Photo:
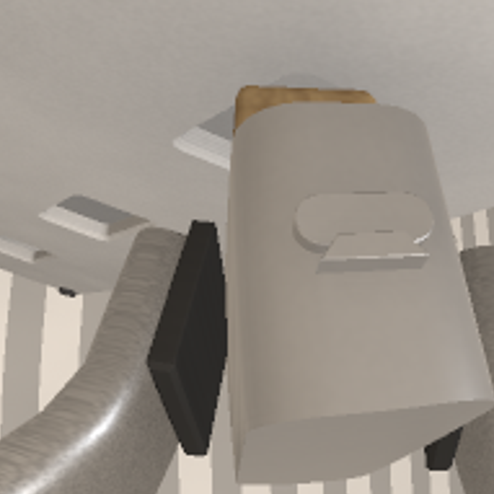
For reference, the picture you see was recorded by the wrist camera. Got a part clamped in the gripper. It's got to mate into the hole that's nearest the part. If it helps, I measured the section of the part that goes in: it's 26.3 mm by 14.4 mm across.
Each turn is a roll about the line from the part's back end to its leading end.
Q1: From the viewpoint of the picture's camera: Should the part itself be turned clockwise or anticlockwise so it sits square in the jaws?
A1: anticlockwise
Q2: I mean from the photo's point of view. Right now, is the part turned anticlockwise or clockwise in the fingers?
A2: clockwise
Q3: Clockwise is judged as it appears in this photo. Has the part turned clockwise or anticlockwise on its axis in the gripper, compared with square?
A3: clockwise
